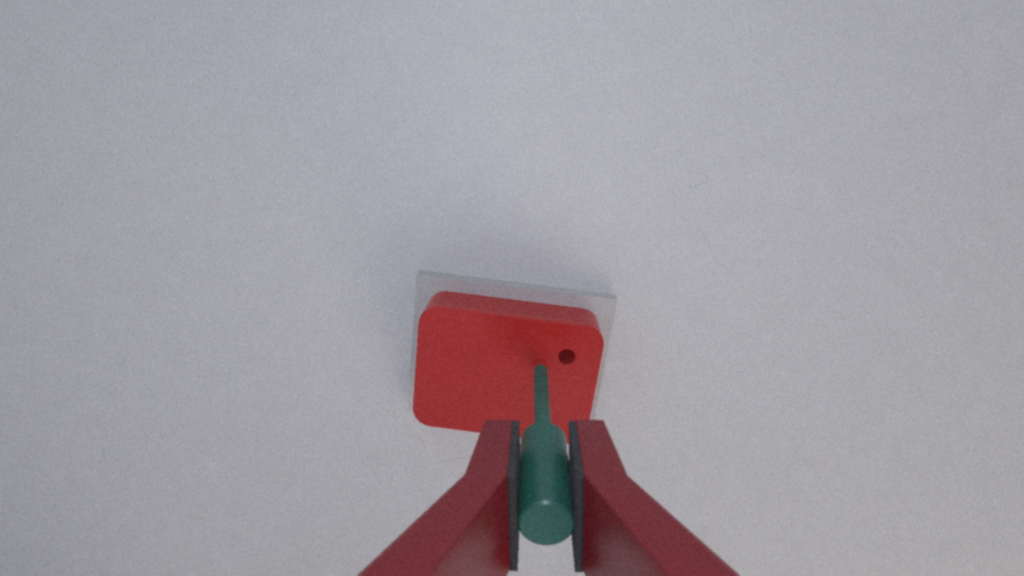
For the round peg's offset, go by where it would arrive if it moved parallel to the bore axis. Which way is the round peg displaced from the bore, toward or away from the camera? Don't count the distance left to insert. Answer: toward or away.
away

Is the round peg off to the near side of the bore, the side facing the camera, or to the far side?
far

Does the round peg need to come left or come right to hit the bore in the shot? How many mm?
Right, 8.9 mm

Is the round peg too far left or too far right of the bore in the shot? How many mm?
Left, 8.9 mm

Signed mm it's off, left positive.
8.9 mm
